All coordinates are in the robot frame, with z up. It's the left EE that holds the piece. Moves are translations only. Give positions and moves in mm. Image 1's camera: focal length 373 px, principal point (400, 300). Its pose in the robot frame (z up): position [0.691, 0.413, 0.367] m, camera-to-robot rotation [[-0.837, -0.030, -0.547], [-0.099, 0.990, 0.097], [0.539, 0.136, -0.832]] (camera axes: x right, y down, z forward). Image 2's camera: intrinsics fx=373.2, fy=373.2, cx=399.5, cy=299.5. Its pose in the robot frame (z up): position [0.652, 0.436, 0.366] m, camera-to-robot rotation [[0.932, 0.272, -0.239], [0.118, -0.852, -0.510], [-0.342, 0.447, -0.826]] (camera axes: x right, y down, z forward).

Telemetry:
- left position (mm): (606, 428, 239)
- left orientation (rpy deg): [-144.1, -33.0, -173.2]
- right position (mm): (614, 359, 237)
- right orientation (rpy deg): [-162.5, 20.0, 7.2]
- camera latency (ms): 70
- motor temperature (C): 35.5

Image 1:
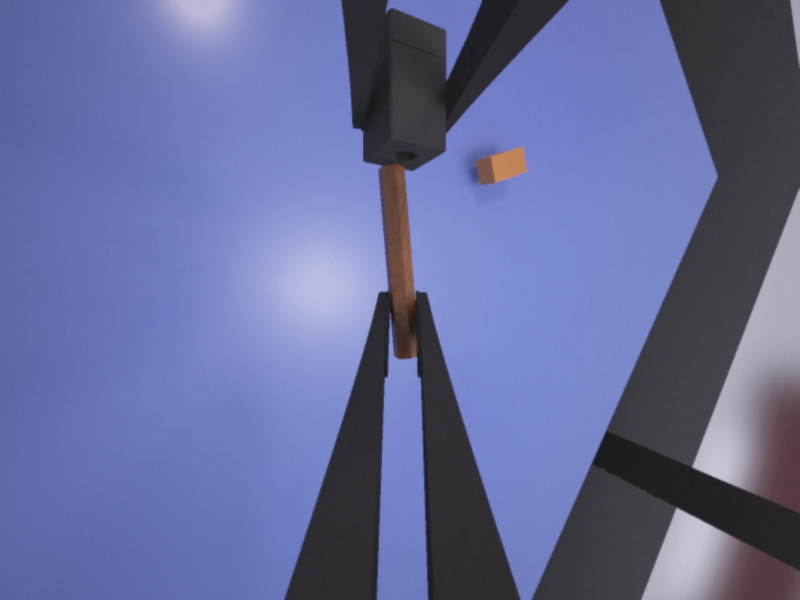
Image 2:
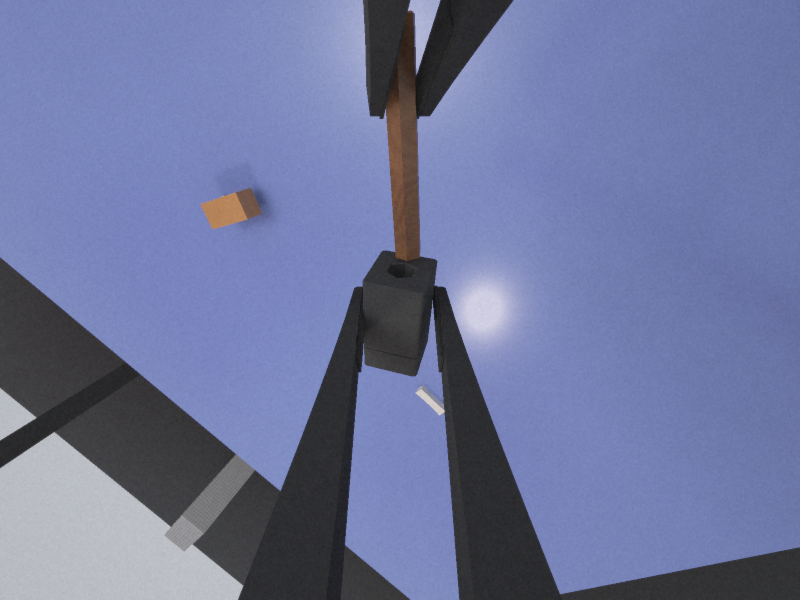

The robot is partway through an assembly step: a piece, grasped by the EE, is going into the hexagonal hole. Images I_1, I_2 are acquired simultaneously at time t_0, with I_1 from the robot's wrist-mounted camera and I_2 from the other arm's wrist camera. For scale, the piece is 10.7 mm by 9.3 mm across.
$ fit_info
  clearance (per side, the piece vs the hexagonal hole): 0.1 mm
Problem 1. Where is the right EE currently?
(614, 359, 237)

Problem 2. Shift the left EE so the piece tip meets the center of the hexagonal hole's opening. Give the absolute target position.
(607, 426, 249)
